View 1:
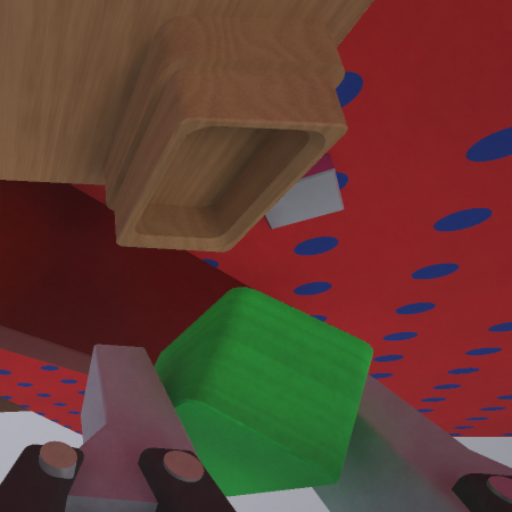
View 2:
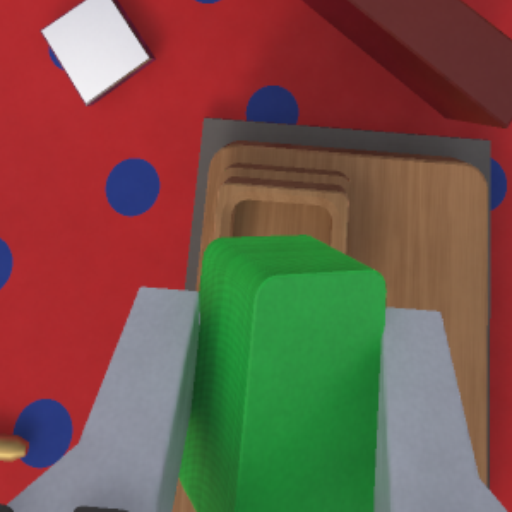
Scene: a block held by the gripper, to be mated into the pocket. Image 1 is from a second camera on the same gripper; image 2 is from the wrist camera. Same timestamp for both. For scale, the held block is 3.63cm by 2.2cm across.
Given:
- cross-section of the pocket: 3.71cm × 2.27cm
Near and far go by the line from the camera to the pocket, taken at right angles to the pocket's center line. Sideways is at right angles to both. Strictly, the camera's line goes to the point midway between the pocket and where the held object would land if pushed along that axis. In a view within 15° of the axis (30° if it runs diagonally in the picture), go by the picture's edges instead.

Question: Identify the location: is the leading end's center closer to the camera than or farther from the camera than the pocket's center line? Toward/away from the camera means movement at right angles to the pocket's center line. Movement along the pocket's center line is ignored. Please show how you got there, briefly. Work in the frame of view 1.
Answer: View 1: leading end at [245, 353], pocket at [209, 198]
View 2: leading end at [253, 353], pocket at [275, 296]
Let g be the gap along the axis, d the offset away from view 1's camera, and s the offset to the right in view 1
s ≈ 1.9 mm
In view 1 it looks 29.9 mm out along the axis: 0.82 g + 0.57 d - 0.01 s = 29.9
In view 2 it looks 8.7 mm out along the axis: 0.24 g - 0.81 d + 0.54 s = 8.7
Solving: g = 35.7 mm, d = 1.1 mm
Answer: farther
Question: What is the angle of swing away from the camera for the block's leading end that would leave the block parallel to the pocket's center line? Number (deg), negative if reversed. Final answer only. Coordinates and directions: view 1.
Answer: -16
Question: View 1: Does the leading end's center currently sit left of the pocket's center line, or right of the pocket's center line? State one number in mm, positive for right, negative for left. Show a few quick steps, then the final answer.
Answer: Leading end at [245, 353], pocket at [209, 198]
Gap along the axis ≈ 35.4 mm
Pushed straight in, it lands at [219, 199]
Its miss has a component of 9.8 px right
Scale that way ≈ 5.25 px/mm
Offset = 9.8 / 5.25 = 1.9 mm
Answer: 1.9
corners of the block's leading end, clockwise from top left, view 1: [156, 356], [239, 280], [385, 349], [250, 406]
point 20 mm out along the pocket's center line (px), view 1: [222, 279]
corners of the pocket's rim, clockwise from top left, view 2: [232, 199], [333, 207], [321, 400], [213, 391]
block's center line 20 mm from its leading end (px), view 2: [308, 408]
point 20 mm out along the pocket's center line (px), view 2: [271, 326]
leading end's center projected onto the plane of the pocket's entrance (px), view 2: [265, 294]
